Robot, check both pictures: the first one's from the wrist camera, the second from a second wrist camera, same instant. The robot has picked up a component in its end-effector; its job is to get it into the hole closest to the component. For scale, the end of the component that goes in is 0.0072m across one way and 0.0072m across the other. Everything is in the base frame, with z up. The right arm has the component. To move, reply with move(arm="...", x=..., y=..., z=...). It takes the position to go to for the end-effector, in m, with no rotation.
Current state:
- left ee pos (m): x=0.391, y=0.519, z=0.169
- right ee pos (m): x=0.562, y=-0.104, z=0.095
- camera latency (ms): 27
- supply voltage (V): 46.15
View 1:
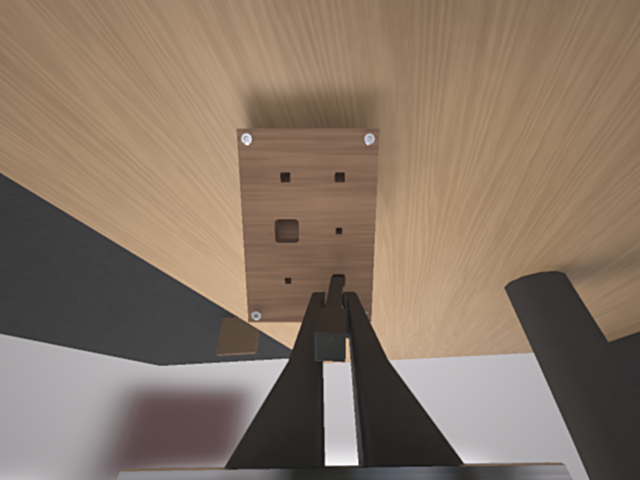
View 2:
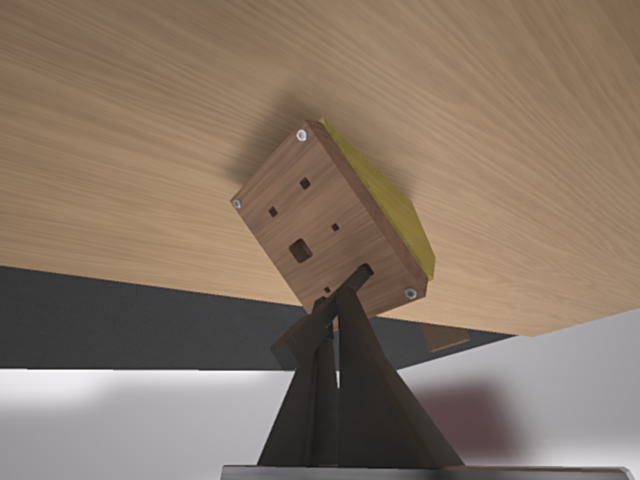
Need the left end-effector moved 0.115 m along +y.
move(arm="left", x=0.391, y=0.634, z=0.169)
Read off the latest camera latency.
27 ms
